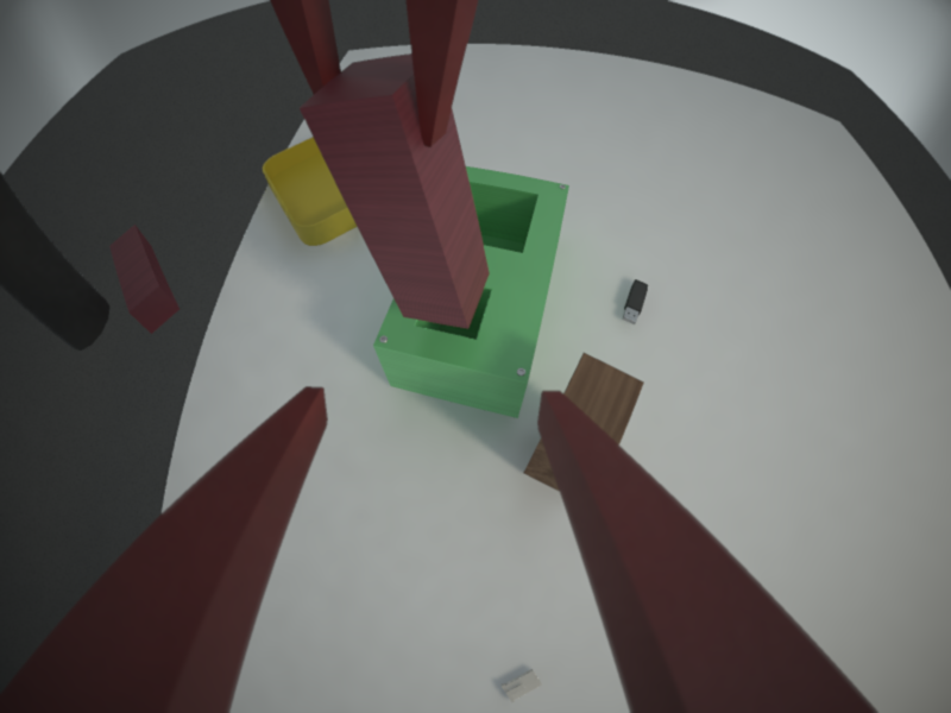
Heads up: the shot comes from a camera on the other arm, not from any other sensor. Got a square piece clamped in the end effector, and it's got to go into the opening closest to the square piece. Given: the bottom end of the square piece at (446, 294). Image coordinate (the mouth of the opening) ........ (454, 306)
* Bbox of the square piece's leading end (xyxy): [403, 265, 489, 328]
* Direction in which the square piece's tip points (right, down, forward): [0.17, 0.48, 0.86]
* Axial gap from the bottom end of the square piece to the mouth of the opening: 29.6 mm
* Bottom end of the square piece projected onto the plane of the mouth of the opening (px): (449, 321)
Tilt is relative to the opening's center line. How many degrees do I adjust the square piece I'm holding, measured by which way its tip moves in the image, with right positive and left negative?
-9°
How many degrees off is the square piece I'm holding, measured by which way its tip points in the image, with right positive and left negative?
9°
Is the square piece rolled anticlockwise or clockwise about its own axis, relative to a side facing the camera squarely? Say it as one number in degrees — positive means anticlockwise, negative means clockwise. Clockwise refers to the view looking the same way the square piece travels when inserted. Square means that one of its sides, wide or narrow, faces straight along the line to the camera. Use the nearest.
-35
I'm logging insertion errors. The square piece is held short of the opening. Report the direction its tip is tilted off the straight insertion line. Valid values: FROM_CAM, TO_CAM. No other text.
TO_CAM
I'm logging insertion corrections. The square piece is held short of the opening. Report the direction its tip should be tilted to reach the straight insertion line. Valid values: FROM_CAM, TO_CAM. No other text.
FROM_CAM
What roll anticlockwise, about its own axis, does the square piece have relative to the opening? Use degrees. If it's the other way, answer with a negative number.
-3
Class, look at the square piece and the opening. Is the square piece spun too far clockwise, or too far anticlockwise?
clockwise
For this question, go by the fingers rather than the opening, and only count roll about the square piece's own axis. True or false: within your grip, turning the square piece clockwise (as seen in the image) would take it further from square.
False
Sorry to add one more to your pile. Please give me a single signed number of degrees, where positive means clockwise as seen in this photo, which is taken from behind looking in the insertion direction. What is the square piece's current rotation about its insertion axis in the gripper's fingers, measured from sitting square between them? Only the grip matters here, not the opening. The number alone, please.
-11
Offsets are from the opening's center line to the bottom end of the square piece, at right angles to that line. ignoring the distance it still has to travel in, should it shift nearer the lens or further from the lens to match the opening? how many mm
further from the lens, 11.7 mm
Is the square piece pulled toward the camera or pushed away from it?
pulled
